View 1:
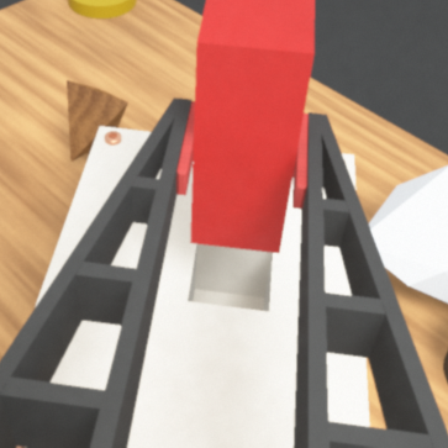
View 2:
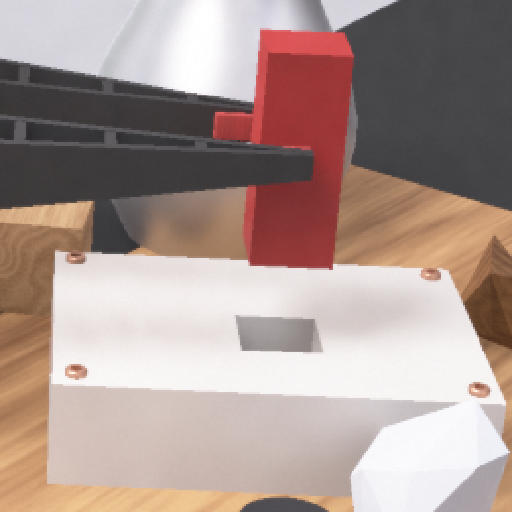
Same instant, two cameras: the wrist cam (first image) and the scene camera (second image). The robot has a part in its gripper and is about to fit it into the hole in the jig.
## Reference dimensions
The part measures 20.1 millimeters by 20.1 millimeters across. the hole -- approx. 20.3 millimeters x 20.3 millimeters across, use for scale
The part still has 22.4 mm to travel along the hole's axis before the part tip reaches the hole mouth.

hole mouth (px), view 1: (231, 273)
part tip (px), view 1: (238, 215)
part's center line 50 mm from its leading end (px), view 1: (257, 33)
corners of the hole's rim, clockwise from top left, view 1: (197, 238), (273, 247), (269, 311), (187, 301)
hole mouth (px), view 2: (278, 334)
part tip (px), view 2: (286, 251)
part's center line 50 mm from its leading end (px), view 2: (305, 56)
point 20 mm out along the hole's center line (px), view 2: (285, 260)
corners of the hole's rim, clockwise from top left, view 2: (235, 315), (314, 319), (324, 353), (241, 350)
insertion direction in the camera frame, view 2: [-0.05, 0.94, 0.35]
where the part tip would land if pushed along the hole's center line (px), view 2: (278, 334)
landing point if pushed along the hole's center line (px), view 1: (231, 273)

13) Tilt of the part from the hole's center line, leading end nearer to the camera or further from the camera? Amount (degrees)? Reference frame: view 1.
0 deg

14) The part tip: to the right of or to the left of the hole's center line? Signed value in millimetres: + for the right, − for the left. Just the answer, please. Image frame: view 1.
0.0

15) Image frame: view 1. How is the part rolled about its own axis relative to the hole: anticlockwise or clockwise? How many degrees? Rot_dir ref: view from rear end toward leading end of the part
0 deg

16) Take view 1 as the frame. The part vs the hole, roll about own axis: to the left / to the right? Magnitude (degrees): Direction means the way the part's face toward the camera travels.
0 deg
